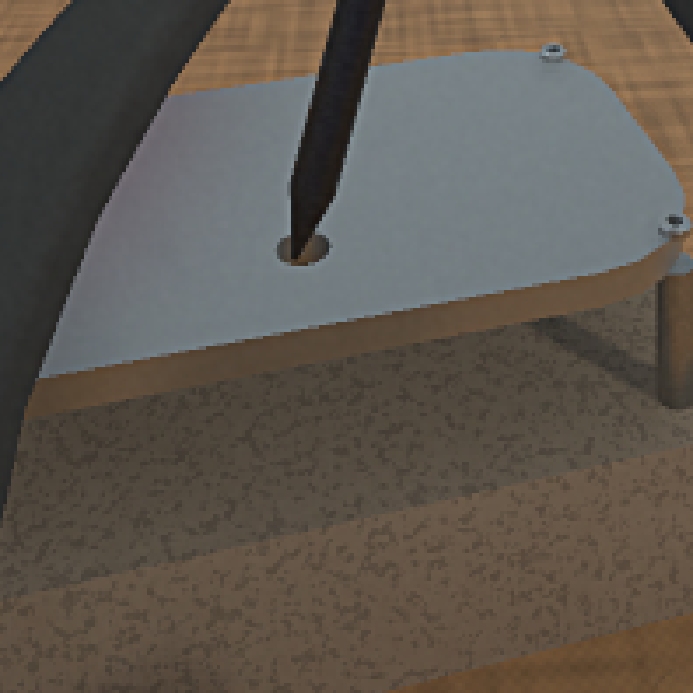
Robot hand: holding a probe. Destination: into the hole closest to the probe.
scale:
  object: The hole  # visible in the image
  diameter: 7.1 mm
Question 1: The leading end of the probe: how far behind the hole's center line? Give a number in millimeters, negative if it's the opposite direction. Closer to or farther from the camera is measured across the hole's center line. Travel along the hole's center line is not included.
-19.4
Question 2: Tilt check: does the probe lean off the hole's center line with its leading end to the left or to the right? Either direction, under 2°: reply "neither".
left
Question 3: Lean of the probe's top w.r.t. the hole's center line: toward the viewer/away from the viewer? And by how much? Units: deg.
away, 6°
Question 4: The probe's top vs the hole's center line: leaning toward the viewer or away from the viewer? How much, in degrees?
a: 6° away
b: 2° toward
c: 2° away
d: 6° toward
a
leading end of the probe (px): (294, 258)
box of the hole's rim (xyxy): [275, 231, 330, 266]
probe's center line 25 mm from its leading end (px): (350, 43)
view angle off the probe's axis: 63°
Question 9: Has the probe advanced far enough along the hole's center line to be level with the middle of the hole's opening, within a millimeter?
no
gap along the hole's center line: 12.0 mm
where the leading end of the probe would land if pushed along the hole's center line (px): (299, 355)
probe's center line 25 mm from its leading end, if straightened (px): (284, 49)
